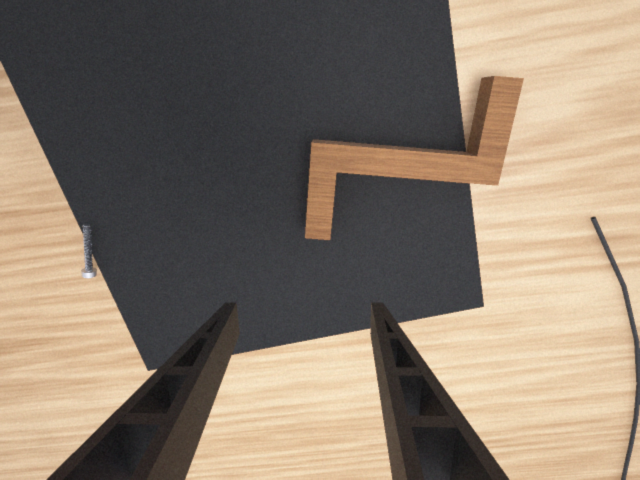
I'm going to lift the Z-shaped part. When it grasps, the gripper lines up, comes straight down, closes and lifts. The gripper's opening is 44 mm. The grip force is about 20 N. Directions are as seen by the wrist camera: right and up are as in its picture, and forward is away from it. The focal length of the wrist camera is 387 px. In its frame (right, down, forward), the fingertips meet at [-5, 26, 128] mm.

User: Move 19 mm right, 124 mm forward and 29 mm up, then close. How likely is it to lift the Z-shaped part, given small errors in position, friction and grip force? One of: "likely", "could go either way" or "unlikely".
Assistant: could go either way
